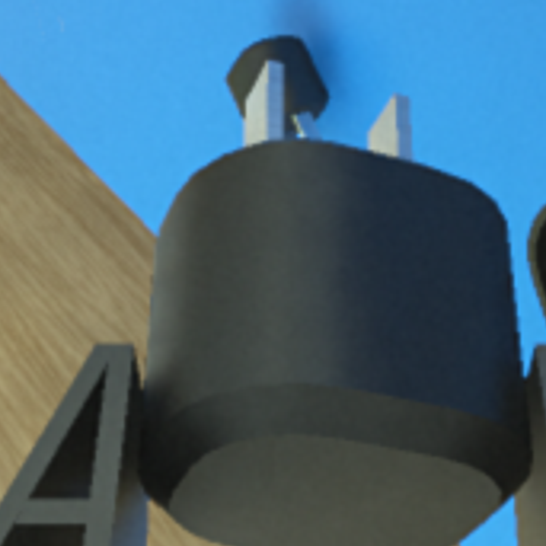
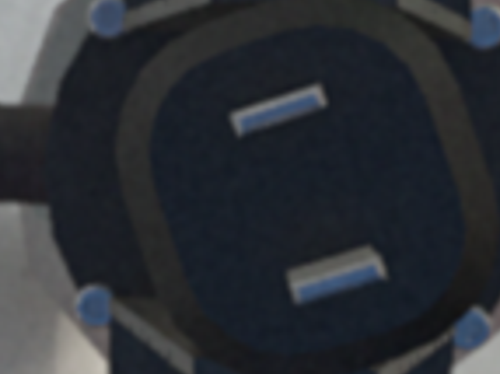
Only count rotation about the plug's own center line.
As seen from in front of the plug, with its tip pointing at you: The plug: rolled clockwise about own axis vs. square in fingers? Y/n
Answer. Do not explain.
No
